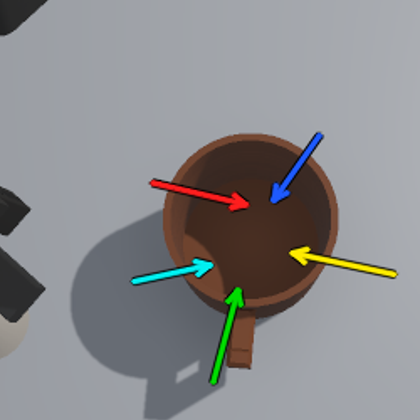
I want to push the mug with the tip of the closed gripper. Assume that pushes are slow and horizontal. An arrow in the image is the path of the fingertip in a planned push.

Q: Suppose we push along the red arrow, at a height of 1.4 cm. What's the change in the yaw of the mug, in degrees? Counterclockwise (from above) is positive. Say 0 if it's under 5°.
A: -28
